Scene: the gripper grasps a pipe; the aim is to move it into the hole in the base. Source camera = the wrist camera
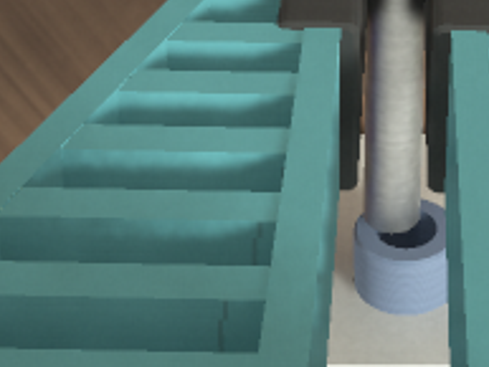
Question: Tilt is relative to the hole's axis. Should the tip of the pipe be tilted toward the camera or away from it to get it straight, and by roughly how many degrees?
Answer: Toward the camera, 1.6°

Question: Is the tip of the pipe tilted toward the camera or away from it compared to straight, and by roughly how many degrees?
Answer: Away from the camera, 1.6°

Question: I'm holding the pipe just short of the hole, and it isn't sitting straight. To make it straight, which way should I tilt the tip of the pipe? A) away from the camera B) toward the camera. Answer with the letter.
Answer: B

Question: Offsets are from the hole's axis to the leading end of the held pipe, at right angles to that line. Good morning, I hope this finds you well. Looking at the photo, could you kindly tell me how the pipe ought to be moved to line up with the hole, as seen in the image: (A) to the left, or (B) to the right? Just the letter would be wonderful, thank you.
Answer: B

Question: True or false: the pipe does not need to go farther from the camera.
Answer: True

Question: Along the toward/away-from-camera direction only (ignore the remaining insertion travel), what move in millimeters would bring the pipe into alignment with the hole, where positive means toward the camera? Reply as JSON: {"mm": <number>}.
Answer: {"mm": 2}

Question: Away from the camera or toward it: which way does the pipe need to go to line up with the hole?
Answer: toward
